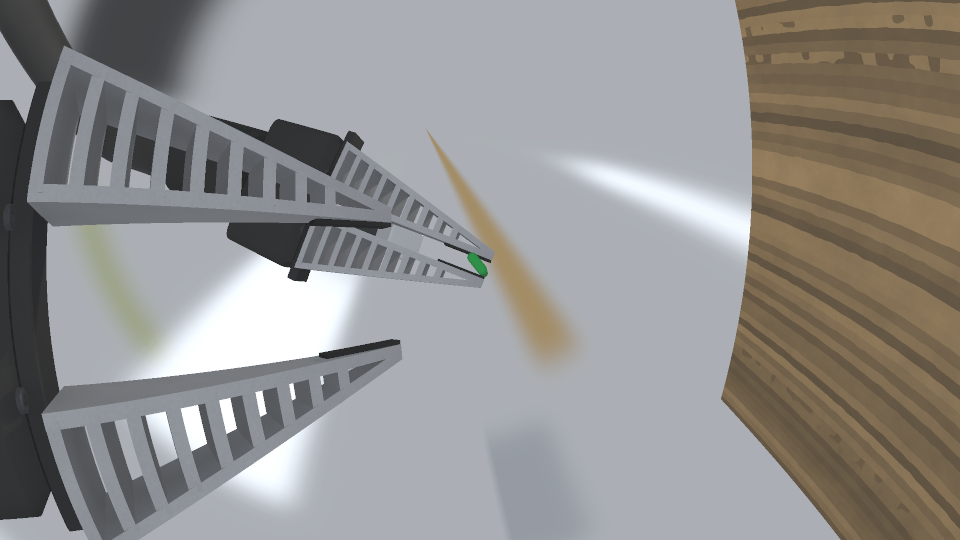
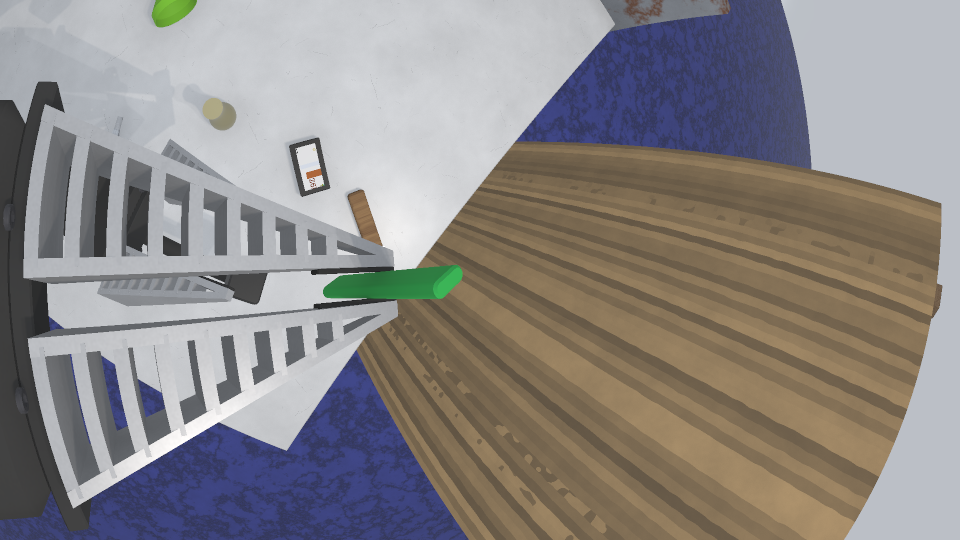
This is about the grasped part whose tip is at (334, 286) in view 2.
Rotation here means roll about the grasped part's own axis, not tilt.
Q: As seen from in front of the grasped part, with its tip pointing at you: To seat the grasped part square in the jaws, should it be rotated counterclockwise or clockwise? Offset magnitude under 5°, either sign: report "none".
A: counterclockwise

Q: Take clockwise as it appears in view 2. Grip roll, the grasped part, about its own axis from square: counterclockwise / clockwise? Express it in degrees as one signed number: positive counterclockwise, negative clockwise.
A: 30

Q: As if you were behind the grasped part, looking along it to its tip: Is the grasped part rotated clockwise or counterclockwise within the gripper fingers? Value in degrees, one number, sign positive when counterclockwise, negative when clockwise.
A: 30

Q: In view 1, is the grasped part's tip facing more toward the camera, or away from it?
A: toward

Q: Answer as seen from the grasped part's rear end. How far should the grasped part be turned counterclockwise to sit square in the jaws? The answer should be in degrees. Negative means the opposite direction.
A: -30
